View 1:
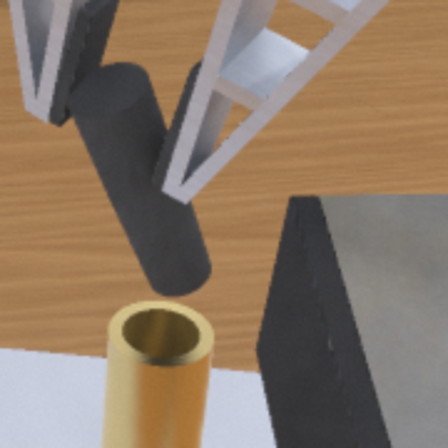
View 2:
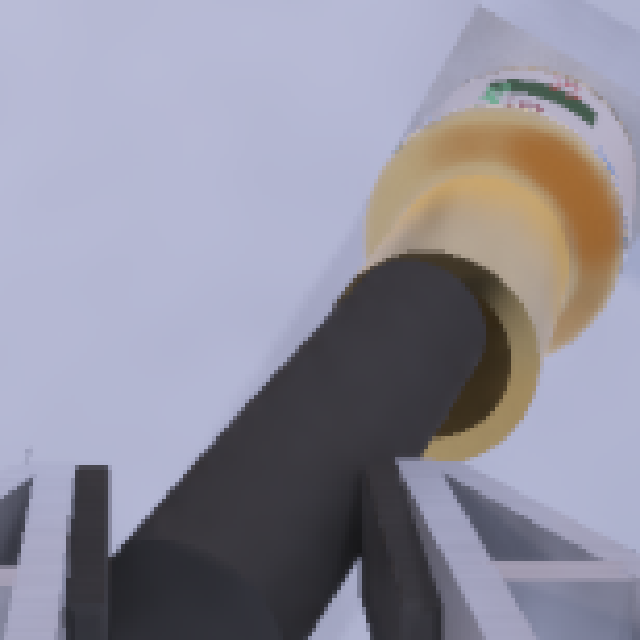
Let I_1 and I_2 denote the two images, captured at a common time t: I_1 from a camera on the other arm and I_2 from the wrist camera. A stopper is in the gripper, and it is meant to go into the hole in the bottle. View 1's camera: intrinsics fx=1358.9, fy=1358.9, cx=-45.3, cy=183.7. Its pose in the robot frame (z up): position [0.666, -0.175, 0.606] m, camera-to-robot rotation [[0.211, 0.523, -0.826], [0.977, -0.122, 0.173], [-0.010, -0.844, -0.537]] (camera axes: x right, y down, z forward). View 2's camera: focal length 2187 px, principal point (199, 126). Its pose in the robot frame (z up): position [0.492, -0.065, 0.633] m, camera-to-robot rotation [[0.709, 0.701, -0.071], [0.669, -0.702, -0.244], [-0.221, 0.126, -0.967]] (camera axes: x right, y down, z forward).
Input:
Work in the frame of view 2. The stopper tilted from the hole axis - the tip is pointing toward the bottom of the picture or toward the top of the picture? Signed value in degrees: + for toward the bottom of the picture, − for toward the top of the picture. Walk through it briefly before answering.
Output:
Tip at (418, 322)
30 mm back along its center line: (248, 549)
If it were straight, that would be at (356, 428)
The difference has a component of 138.1 px toward the bottom of the picture
At about 15.86 px/mm, that's 138.1 / 15.86 = 8.7 mm
Its back end leans asin(8.7 / 30) = 17° that way, so its tip points toward the top of the picture
Final answer: -17
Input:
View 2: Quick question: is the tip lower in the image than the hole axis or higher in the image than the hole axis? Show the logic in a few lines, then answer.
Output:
Tip at (418, 322), hole at (429, 358)
Gap along the axis ≈ 9.0 mm
Pushed straight in, it lands at (433, 297)
Its miss has a component of 61.0 px toward the top of the picture
Scale that way ≈ 12.65 px/mm
Offset = 61.0 / 12.65 = 4.8 mm
Final answer: Higher
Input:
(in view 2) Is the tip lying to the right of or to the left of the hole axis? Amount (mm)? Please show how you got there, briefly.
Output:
Tip at (418, 322), hole at (429, 358)
Gap along the axis ≈ 9.0 mm
Pushed straight in, it lands at (433, 297)
Its miss has a component of 2.9 px to the right
Scale that way ≈ 12.9 px/mm
Offset = 2.9 / 12.9 = 0.2 mm
Final answer: 0.2 mm right
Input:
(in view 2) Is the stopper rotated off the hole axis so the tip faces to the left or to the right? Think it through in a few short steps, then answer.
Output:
Tip at (418, 322)
30 mm back along its center line: (248, 549)
If it were straight, that would be at (356, 428)
The difference has a component of 114.0 px to the left
At about 16.15 px/mm, that's 114.0 / 16.15 = 7.1 mm
Its back end leans asin(7.1 / 30) = 14° that way, so its tip points to the right
Final answer: Right
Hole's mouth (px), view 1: (161, 332)
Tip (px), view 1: (180, 273)
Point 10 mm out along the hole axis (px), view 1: (165, 282)
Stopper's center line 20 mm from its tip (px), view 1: (144, 183)
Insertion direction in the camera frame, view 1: [0.01, 0.84, 0.54]
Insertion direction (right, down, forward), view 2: [0.22, -0.13, 0.97]
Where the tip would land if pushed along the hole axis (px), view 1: (175, 317)
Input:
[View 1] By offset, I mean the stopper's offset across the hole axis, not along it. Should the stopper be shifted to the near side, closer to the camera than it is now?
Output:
Yes
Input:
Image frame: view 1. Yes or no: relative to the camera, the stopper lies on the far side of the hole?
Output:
Yes
